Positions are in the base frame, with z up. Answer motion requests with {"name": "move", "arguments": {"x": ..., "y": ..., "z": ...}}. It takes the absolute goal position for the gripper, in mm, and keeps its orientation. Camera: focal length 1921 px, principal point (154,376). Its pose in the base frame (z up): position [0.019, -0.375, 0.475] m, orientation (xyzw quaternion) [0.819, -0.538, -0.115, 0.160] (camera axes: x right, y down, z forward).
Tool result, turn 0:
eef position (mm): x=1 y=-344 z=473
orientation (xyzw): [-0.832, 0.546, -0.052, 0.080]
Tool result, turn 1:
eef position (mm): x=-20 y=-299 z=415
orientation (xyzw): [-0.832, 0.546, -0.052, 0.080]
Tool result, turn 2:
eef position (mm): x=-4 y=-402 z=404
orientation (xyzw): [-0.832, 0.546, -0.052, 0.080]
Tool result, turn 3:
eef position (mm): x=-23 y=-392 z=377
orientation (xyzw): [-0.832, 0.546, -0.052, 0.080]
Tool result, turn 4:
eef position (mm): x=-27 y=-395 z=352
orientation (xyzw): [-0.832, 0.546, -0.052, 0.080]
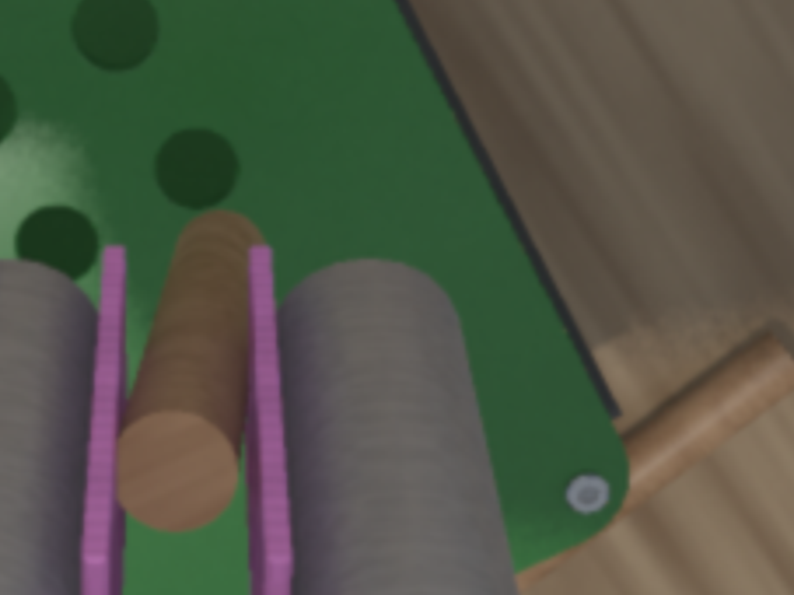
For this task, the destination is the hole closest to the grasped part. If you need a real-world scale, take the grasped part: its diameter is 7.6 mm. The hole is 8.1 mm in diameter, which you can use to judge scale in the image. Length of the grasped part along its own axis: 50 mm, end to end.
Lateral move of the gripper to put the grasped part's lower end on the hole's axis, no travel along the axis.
{"name": "move", "arguments": {"x": -28, "y": -394, "z": 352}}
